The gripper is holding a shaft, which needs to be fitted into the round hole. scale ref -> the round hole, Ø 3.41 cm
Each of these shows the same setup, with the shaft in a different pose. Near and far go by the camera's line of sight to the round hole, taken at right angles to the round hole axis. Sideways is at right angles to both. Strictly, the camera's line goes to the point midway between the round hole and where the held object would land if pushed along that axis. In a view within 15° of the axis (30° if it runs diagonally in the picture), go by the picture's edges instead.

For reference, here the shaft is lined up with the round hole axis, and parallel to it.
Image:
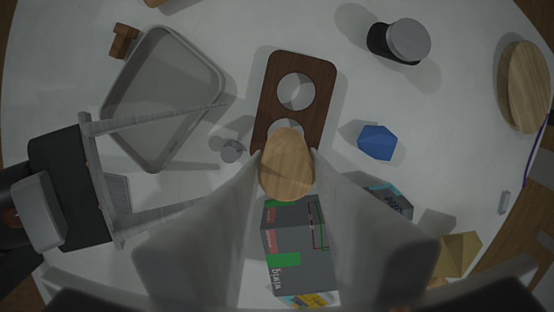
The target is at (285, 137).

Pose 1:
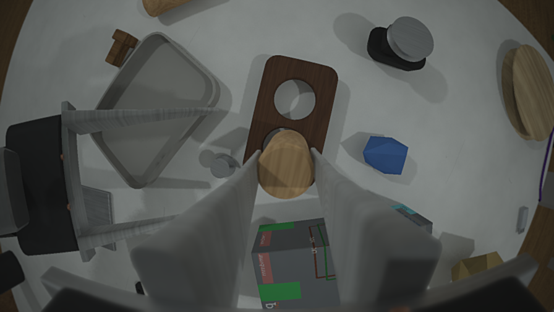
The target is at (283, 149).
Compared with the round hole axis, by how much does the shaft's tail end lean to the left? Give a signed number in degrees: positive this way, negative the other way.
2

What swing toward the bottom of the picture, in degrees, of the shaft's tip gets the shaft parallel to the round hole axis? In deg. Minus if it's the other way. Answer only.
7

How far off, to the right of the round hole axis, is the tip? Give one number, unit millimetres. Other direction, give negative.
3.8
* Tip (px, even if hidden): (288, 148)
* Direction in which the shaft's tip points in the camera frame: [0.07, -0.21, 0.97]

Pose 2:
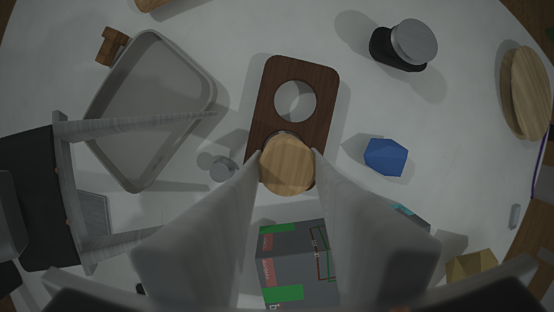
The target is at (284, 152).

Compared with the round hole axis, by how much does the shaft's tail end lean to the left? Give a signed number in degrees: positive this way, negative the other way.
0

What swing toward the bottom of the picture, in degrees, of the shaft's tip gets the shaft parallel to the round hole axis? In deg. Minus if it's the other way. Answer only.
0

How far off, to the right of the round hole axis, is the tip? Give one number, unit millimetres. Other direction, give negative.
-0.1
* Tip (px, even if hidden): (284, 152)
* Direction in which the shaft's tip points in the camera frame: [0.00, -0.14, 0.99]

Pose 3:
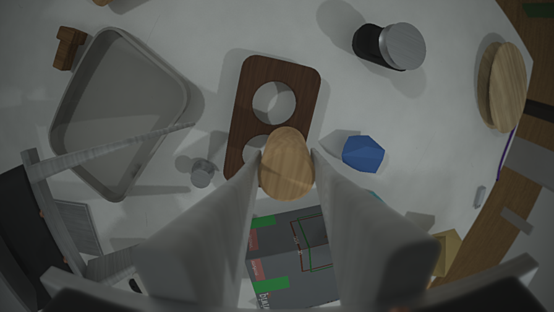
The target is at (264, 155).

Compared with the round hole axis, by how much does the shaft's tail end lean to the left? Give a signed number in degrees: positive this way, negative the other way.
8

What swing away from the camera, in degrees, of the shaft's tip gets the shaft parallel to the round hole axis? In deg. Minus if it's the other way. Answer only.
-7

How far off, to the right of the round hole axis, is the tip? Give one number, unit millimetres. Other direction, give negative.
19.1
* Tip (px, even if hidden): (285, 145)
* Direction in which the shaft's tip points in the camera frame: [0.03, -0.29, 0.96]

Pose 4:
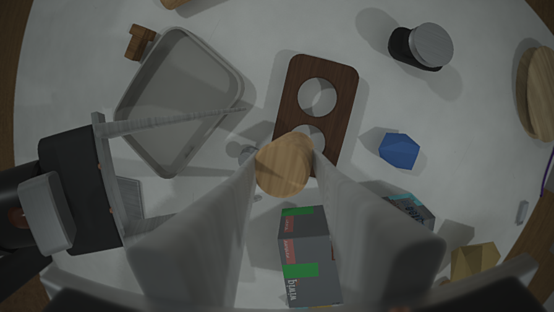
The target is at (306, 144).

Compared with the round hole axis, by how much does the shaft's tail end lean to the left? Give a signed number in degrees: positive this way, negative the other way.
6

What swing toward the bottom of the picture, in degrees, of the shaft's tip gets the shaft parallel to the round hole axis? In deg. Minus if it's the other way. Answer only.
-4

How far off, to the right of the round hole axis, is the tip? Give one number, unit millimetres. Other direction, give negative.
-8.8
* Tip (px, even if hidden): (295, 150)
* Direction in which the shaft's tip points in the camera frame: [0.20, -0.18, 0.96]

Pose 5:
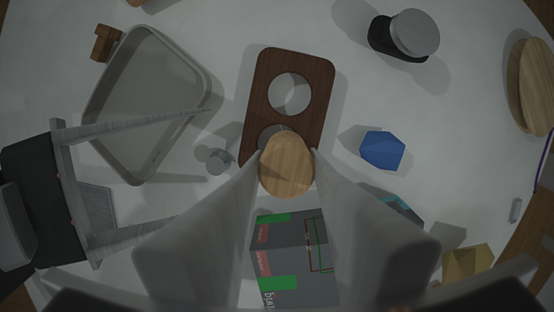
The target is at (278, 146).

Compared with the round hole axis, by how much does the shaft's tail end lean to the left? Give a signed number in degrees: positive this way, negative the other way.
0

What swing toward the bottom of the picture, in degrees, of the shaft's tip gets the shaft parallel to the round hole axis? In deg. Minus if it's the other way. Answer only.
-3

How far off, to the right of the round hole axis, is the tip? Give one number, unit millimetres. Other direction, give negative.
5.9
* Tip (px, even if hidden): (285, 149)
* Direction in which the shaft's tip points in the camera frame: [0.03, -0.20, 0.98]

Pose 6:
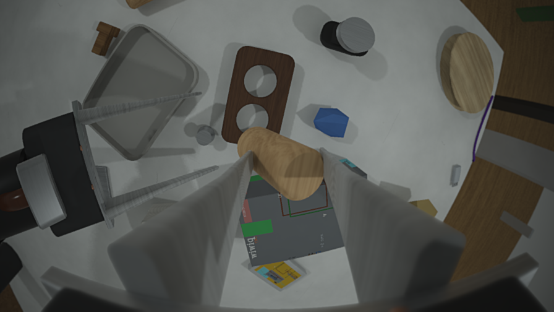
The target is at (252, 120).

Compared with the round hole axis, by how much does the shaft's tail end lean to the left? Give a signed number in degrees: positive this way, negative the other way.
-20

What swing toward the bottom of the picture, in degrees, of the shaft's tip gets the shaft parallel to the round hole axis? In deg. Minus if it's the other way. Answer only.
1

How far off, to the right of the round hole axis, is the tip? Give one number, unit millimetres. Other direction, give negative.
-1.3
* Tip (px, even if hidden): (255, 145)
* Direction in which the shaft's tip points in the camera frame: [-0.47, -0.28, 0.84]

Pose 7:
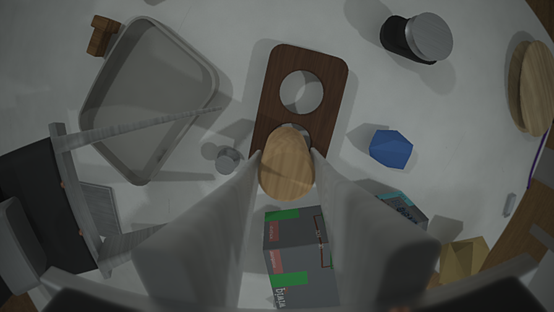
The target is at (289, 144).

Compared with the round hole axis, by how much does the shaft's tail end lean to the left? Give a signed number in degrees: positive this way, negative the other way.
2

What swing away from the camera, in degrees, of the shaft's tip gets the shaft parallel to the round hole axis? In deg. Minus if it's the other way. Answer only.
-2

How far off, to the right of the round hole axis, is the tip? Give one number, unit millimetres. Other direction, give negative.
-3.0
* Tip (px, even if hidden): (285, 145)
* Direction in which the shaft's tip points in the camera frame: [0.03, -0.29, 0.96]
